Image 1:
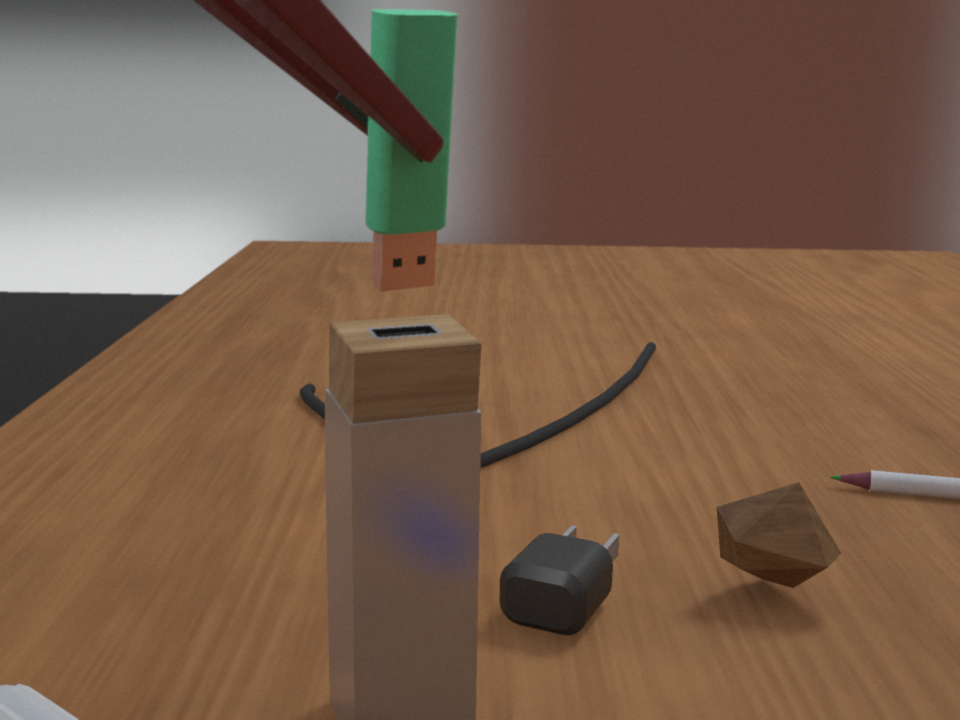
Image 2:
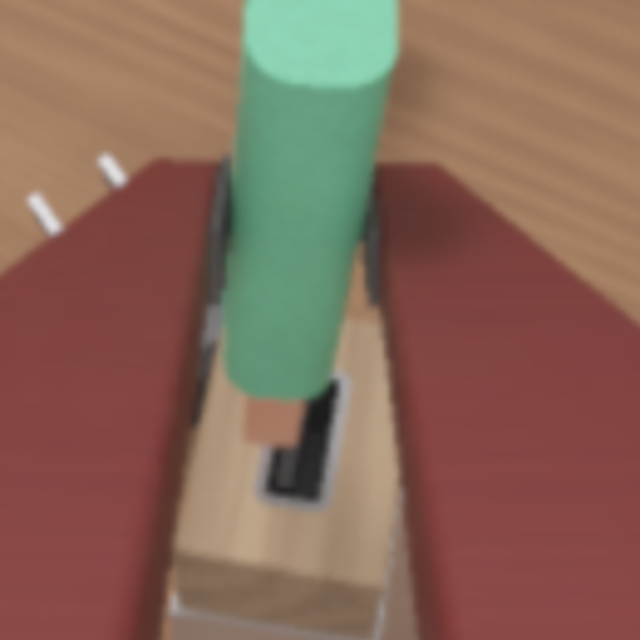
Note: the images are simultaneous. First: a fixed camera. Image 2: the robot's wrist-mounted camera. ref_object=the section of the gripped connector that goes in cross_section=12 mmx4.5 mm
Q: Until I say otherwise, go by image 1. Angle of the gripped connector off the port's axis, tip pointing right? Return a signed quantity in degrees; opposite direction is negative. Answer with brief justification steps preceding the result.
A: Tip at (403, 285)
50 mm back along its center line: (414, 25)
If it were straight, that would be at (412, 24)
The difference has a component of 2.2 px right
At about 5.46 px/mm, that's 2.2 / 5.46 = 0.4 mm
Its back end leans asin(0.4 / 50) = 0° that way
=> 0

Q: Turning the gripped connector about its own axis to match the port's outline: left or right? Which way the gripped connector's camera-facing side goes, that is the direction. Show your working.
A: Across its tip, its midline runs from (375, 288) to (429, 282)
Matched to the port, that would run from (374, 287) to (431, 283)
So it's rolled about 9° right
=> left

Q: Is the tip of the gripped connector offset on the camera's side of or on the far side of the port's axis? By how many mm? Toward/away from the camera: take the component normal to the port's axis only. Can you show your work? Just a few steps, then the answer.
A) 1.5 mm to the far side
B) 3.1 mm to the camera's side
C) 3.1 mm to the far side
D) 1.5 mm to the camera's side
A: Image 1: tip at (403, 285), port at (404, 331)
Image 2: tip at (270, 382), port at (303, 436)
Let g be the gap along the axis, d the offset away from image 1's camera, and s the offset to the right in image 1
s ≈ -0.6 mm
In image 1 it looks 9.1 mm out along the axis: 0.95 g + 0.32 d = 9.1
In image 2 it looks -3.1 mm across the axis (right is positive): -0.92 d + 0.4 s = -3.1
Solving: g = 8.5 mm, d = 3.1 mm
=> C

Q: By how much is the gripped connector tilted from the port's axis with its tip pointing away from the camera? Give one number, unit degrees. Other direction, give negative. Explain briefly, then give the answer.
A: If it were straight, the gripped connector would be seen about 74° from end-on
It's seen about 71° from end-on
Its back end leans 74 - 71 = 3° towards the camera, so its tip points away from the camera
=> 3
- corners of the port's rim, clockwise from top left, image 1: (370, 329), (429, 325), (438, 333), (378, 337)
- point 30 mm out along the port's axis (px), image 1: (409, 182)
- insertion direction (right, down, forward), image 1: [-0.06, 0.94, 0.34]
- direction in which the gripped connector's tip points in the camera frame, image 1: [-0.07, 0.92, 0.37]
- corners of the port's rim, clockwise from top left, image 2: (287, 370), (341, 379), (319, 504), (263, 494)
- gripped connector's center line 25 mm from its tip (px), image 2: (290, 226)
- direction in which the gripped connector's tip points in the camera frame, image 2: [-0.09, 0.64, 0.76]
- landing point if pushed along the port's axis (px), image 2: (268, 426)
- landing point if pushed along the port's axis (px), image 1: (401, 326)

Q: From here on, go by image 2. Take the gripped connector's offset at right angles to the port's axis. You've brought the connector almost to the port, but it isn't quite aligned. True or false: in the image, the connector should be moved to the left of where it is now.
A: False

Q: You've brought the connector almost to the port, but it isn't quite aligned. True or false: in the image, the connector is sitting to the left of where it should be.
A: True
